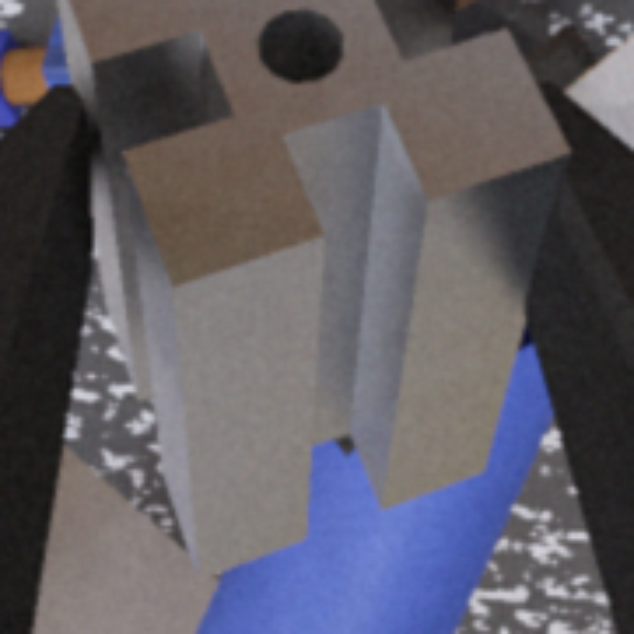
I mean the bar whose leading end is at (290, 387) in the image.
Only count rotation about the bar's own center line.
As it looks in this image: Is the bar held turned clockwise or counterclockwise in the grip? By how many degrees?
counterclockwise, 20°
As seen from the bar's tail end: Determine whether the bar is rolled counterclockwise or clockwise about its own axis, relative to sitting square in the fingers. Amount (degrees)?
counterclockwise, 20°
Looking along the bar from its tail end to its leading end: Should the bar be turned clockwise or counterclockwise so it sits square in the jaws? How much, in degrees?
clockwise, 20°
